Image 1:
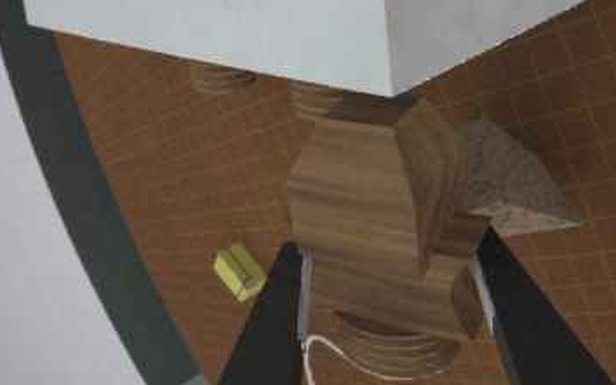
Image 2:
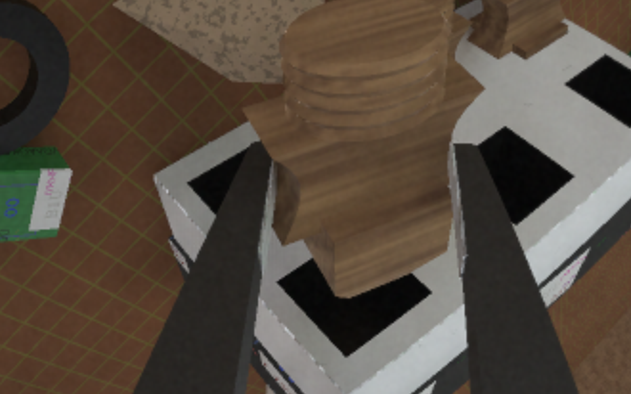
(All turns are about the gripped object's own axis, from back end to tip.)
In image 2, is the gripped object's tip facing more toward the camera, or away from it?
away

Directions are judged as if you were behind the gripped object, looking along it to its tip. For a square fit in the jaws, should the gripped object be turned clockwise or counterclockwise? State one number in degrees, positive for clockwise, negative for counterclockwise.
27.7

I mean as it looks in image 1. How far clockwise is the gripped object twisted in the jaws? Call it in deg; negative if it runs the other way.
27.7

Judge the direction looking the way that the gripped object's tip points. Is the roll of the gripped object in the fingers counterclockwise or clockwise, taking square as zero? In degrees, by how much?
counterclockwise, 27.7°

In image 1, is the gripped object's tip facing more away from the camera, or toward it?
toward

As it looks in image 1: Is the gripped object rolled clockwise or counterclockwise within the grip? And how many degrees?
clockwise, 27.7°
